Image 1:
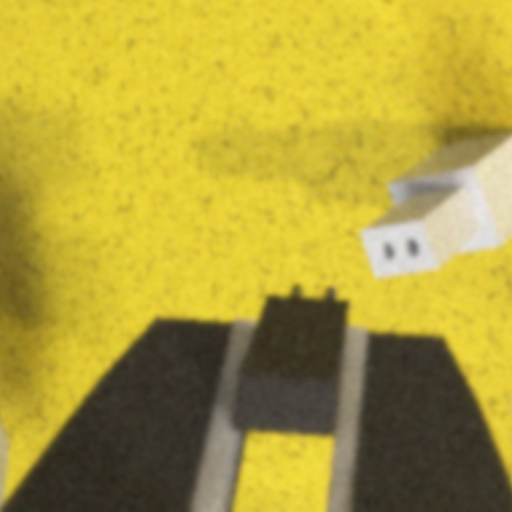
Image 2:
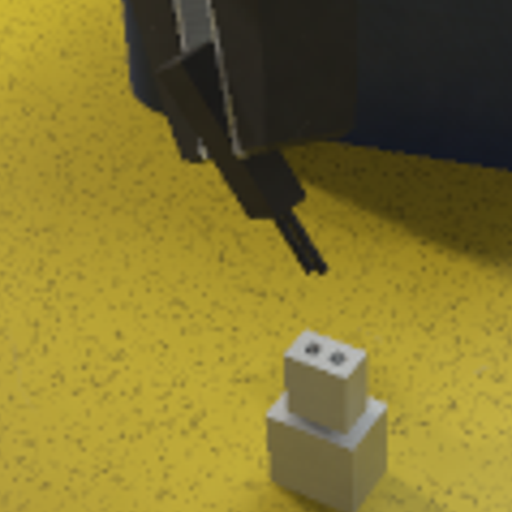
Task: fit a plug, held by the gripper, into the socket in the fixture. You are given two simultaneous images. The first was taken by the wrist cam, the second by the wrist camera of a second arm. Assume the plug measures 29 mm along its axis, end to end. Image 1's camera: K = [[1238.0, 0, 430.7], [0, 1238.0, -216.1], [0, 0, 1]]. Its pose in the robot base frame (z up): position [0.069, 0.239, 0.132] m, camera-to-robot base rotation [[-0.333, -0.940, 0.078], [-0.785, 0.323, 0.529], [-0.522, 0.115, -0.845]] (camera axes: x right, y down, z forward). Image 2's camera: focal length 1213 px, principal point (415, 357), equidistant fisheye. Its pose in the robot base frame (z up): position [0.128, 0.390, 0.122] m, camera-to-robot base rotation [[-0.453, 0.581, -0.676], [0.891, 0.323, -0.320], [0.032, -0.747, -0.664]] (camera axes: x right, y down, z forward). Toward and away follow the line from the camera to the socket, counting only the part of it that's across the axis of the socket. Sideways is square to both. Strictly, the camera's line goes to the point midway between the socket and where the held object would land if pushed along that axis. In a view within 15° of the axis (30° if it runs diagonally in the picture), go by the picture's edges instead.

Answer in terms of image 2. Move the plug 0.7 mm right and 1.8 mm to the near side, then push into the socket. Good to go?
No. That move goes the wrong way. Swing the plug's back end 29° right and 19° to the near side, pivoting on its tip. Roll it 23° counterclockwise, as seen from its back end. Shift the plug 0.7 mm right and 1.8 mm to the far side. Then push it straight in.

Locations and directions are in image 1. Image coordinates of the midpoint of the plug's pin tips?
(313, 291)

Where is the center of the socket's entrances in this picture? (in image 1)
(398, 249)

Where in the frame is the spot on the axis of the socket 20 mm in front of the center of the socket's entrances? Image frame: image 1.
(287, 337)

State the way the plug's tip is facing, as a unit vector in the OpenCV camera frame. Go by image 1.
[-0.02, 0.09, 1.00]

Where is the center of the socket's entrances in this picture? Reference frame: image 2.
(325, 353)

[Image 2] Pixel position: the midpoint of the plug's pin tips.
(317, 271)

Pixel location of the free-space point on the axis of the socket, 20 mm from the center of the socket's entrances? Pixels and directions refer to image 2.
(322, 221)

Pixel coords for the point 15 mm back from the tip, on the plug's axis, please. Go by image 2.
(249, 162)

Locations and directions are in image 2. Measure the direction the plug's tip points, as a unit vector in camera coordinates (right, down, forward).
[0.48, 0.79, 0.37]

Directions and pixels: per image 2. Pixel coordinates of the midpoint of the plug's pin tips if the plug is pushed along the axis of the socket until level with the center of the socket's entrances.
(320, 363)

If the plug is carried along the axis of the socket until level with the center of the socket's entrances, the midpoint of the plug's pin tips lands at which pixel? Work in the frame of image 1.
(390, 233)
